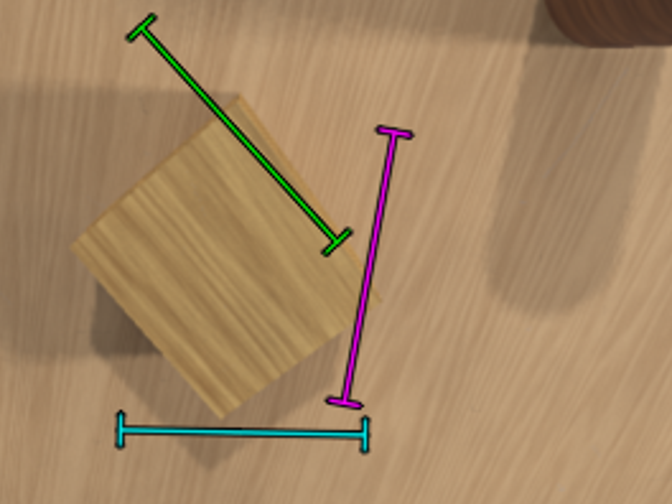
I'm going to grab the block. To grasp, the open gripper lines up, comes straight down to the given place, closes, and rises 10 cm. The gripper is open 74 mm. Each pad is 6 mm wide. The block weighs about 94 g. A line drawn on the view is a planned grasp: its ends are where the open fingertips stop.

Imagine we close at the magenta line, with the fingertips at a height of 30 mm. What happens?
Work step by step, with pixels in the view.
Open fingertips: [344, 403] and [394, 132]
Way in: clear.
The fingers overlap it by 23 mm from their tips.
They meet a corner or a slope.
That's too steep for friction to hold.
Answer: It slips out as the fingers close.
